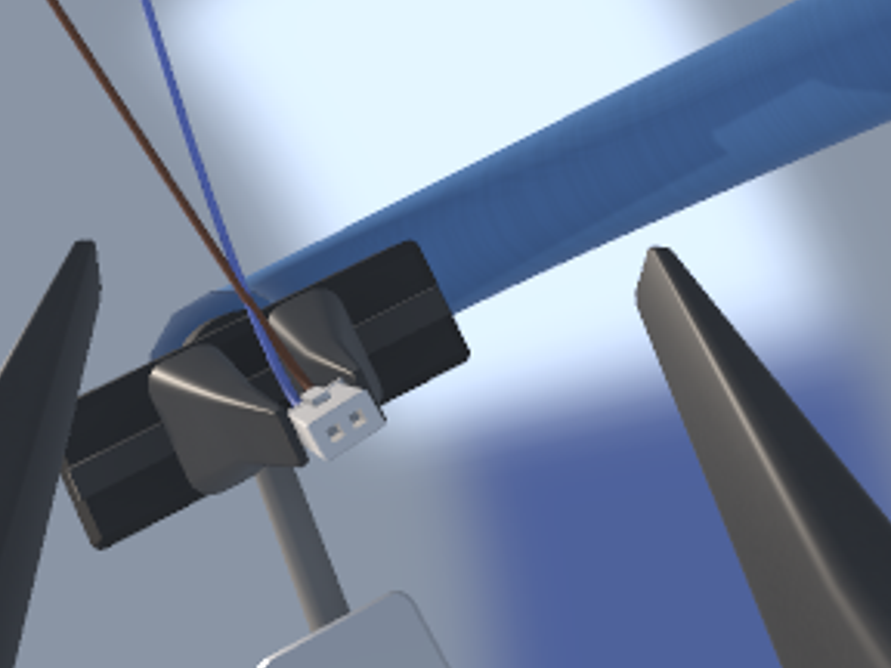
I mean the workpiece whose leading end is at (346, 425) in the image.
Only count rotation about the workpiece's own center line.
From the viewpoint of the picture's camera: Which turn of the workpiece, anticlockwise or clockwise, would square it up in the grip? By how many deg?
5° clockwise

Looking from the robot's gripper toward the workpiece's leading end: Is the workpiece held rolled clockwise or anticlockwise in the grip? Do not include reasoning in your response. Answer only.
Clockwise
